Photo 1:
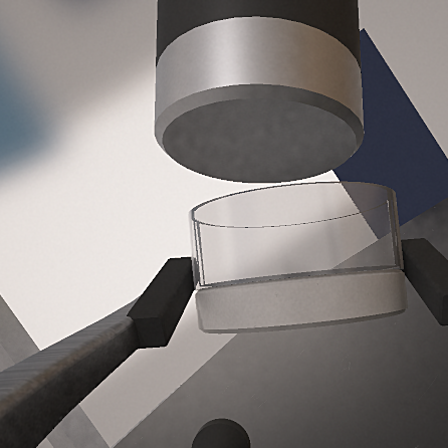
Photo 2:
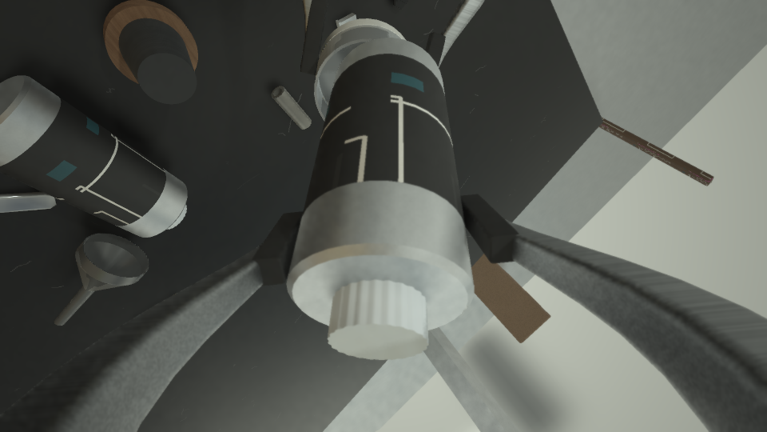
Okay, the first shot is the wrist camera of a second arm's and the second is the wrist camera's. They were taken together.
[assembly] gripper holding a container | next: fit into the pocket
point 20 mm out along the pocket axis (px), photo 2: [370, 114]
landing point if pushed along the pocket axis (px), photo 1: [266, 203]
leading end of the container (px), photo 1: [260, 150]
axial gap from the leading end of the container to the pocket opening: 14.6 mm
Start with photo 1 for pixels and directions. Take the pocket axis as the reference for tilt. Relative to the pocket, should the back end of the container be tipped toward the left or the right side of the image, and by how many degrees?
Toward the left side, 5 degrees
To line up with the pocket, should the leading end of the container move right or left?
right
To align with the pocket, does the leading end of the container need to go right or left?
right
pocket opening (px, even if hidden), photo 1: [291, 209]
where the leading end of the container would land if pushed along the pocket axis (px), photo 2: [385, 79]
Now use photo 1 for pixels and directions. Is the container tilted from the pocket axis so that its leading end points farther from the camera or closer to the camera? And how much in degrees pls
closer, 6°
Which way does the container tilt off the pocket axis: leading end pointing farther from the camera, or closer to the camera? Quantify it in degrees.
closer, 6°
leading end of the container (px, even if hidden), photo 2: [388, 92]
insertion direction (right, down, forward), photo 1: [0.10, 0.99, -0.04]
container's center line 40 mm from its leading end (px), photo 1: [259, 15]
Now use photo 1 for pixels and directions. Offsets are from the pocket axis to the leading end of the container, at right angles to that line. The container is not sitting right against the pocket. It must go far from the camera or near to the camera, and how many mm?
Far from the camera, by 11.2 mm.
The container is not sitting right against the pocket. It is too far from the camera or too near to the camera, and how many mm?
Too near to the camera, by 11.2 mm.
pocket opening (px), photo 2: [368, 96]
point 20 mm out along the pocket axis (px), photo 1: [284, 142]
